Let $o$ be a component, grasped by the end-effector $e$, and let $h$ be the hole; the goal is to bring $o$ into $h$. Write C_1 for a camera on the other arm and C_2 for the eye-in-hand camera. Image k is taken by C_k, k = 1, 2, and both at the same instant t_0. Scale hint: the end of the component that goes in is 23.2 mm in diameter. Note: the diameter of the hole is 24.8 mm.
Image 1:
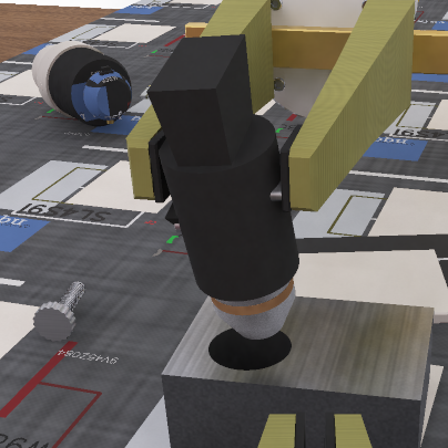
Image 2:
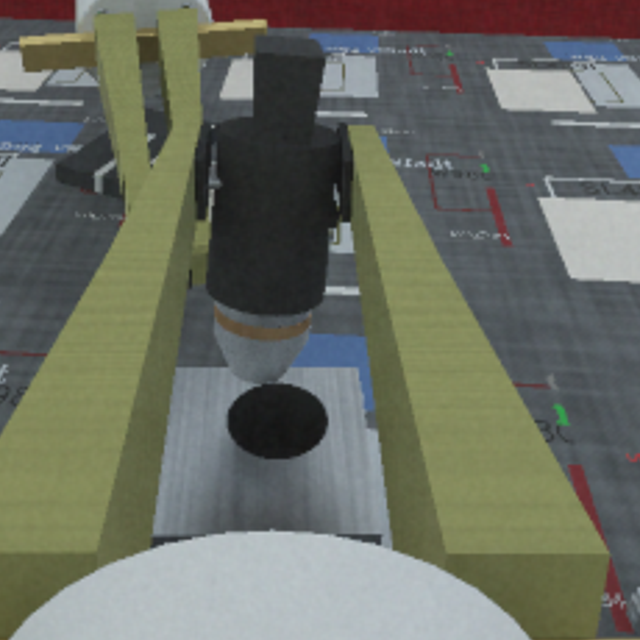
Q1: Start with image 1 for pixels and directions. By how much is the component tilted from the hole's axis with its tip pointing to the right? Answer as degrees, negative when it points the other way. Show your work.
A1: Tip at [260, 323]
50 mm back along its center line: [225, 175]
If it were straight, that would be at [251, 158]
The difference has a component of 27.2 px to the left
At about 3.96 px/mm, that's 27.2 / 3.96 = 6.9 mm
Its top leans asin(6.9 / 50) = 8° that way, so its tip points to the right
Answer: 8
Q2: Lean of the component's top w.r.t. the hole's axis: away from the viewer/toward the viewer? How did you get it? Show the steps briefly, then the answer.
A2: If it were straight, the component would be seen about 59° from end-on
It's seen about 50° from end-on
Its top leans 59 - 50 = 9° toward the viewer, so its tip points away from the viewer
Answer: toward
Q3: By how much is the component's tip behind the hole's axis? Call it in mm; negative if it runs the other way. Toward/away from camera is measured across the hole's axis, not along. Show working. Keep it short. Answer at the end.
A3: Image 1: tip at [260, 323], hole at [250, 346]
Image 2: tip at [257, 368], hole at [277, 419]
Let g be the gap along the axis, d the offset away from image 1's camera, and s the offset to the right in image 1
s ≈ 3.5 mm
In image 1 it looks 6.5 mm out along the axis: 0.84 g + 0.54 d = 6.5
In image 2 it looks 11.2 mm out along the axis: 0.73 g - 0.65 d - 0.2 s = 11.2
Solving: g = 11.3 mm, d = -5.6 mm
Answer: -5.6
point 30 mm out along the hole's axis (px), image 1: [244, 257]
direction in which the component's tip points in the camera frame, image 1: [0.13, 0.75, 0.65]
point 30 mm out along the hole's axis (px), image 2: [278, 315]
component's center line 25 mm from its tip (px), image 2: [266, 271]
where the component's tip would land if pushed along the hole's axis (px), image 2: [257, 406]
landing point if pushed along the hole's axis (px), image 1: [262, 356]
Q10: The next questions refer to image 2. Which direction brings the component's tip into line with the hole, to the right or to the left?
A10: right
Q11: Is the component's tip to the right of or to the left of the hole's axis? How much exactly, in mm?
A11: 4.9 mm left
